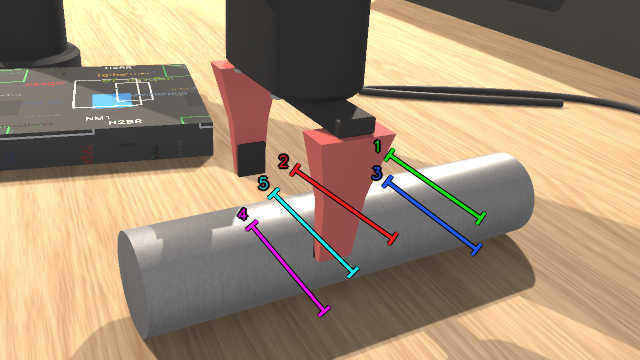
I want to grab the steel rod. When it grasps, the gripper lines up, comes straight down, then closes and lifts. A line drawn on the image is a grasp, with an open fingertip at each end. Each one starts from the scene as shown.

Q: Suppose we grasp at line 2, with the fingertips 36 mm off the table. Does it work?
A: No

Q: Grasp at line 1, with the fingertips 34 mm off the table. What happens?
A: It slips out of the fingers as they lift.
